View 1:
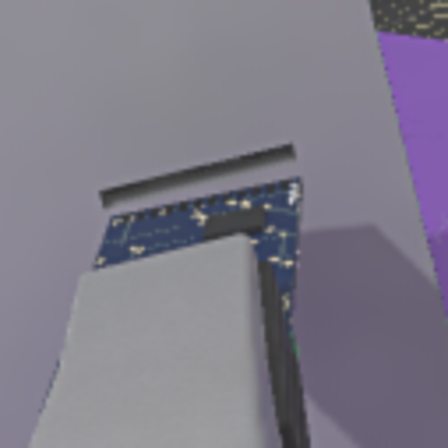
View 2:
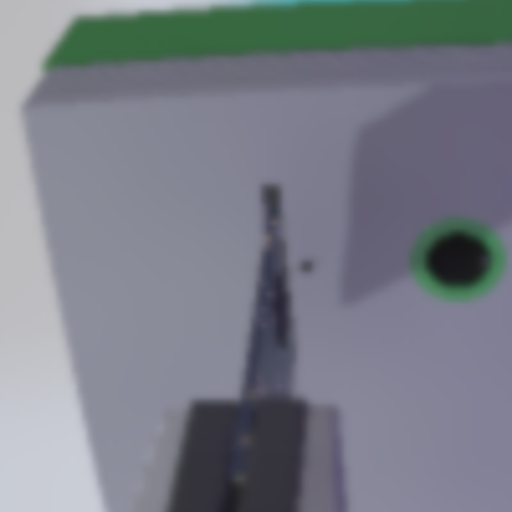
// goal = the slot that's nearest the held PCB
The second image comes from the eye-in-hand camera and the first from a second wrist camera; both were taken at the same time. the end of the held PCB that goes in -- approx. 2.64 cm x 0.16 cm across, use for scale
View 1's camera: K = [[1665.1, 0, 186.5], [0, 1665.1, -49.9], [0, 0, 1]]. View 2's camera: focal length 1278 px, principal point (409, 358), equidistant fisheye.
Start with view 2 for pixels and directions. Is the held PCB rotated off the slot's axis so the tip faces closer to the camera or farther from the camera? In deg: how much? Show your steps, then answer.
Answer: If it were straight, the held PCB would be seen about 31° from end-on
It's seen about 37° from end-on
Its back end leans 37 - 31 = 6° farther from the camera, so its tip points closer to the camera
Final answer: 6° closer
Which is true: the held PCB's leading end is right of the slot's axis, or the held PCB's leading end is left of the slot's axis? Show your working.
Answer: Tip at (283, 284), slot at (278, 267)
Gap along the axis ≈ 6.6 mm
Pushed straight in, it lands at (286, 262)
Its miss has a component of 7.0 px right
Scale that way ≈ 6.61 px/mm
Offset = 7.0 / 6.61 = 1.1 mm
Final answer: right
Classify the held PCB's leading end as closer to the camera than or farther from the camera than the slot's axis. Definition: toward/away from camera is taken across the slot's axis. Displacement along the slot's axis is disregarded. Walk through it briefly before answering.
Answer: View 2: tip at (283, 284), slot at (278, 267)
View 1: tip at (206, 201), slot at (197, 176)
Let g be the gap along the axis, d the offset away from view 2's camera, and s the offset to the right in view 2
s ≈ 1.1 mm
In view 2 it looks 2.3 mm out along the axis: 0.5 g + 0.86 d = 2.3
In view 1 it looks 1.1 mm across the axis (right is positive): -1.0 d + 0.01 s = 1.1
Solving: g = 6.5 mm, d = -1.1 mm
Final answer: closer
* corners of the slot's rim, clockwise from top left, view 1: (98, 191), (292, 142), (297, 162), (103, 210)
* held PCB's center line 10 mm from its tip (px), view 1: (199, 231)
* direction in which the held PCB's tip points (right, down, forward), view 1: [0.10, -0.24, 0.97]
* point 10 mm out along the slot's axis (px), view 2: (272, 301)
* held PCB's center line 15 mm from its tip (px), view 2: (275, 349)
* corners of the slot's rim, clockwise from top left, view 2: (260, 185), (280, 184), (295, 343), (277, 344)
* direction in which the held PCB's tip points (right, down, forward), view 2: [-0.01, -0.64, 0.77]
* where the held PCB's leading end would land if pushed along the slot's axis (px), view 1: (206, 183)
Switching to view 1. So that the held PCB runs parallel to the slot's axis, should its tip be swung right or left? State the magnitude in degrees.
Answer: 6° left
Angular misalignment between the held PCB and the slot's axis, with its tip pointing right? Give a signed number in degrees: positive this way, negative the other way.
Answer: 6
